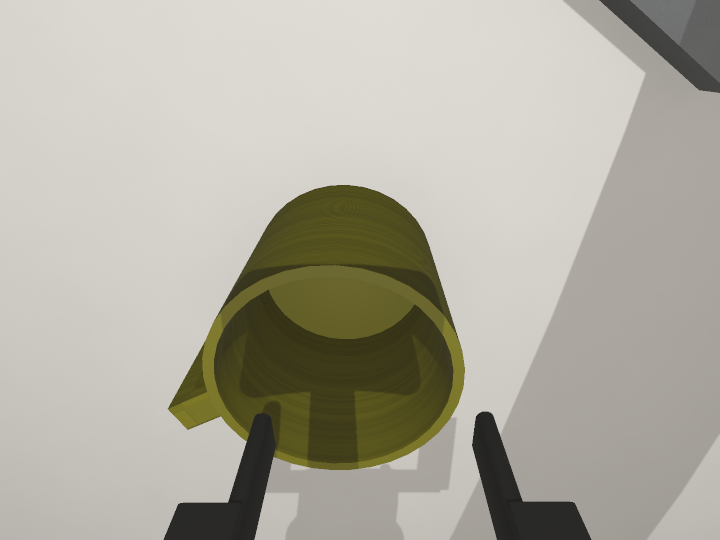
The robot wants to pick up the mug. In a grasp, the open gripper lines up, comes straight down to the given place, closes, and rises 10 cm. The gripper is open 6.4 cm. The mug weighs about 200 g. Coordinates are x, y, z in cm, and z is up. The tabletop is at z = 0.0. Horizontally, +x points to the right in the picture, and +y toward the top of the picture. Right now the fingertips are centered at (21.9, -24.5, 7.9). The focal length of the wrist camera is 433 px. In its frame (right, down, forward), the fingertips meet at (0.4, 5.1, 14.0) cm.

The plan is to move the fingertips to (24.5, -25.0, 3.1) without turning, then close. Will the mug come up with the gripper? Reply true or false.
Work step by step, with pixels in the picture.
Open fingertips: (357, 349) and (508, 347)
Their height above the table: 3.1 cm
Way in: clear.
The fingers overlap it by 4.5 cm from their tips.
Width at the pads: 1.2 cm
Once gripped, the pads press on it head-on.
Weight: about 200 g
Center of mass: (328, 311), 4.1 cm horizontally from the middle of where it's gripped
The pads can hold that.
Answer: true
